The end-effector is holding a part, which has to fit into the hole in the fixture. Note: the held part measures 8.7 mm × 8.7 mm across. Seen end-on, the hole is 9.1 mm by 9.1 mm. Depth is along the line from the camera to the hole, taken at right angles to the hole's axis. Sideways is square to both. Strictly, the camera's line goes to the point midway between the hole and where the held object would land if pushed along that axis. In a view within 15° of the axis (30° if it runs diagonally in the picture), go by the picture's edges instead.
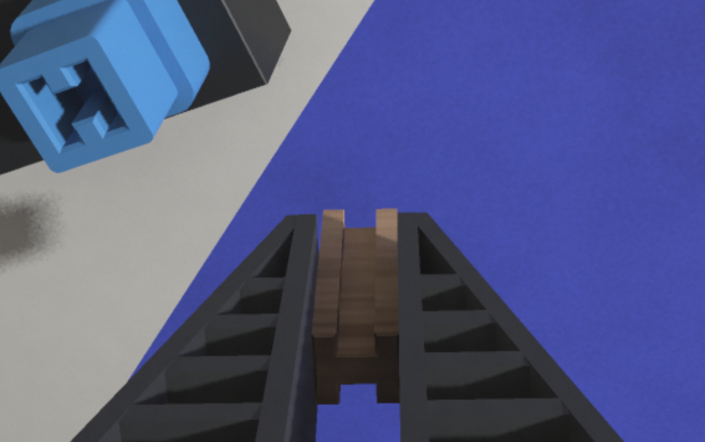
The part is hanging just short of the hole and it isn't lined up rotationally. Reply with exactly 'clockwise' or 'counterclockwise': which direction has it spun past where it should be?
clockwise
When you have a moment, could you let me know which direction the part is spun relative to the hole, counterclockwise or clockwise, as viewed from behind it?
Clockwise
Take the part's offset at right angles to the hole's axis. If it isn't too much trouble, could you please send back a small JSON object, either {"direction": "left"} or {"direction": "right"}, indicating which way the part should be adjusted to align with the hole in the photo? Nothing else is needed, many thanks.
{"direction": "left"}
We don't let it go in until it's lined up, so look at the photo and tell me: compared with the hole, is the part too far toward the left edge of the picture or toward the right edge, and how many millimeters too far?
Toward the right edge, 37.4 mm
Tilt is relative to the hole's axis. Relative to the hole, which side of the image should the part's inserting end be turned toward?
Right
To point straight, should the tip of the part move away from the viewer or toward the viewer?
toward
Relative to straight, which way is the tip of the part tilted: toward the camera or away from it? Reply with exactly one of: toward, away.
away
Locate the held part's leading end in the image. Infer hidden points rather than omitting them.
(361, 240)
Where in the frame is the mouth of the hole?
(72, 107)
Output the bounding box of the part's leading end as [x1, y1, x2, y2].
[323, 207, 398, 272]
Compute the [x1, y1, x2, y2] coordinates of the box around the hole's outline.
[25, 65, 120, 146]
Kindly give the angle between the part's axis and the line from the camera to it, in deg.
29.5°
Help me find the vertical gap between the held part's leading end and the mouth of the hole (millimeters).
1.1 mm
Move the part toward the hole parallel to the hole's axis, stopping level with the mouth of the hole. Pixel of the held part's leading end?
(362, 235)
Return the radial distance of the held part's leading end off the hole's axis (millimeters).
37.4 mm
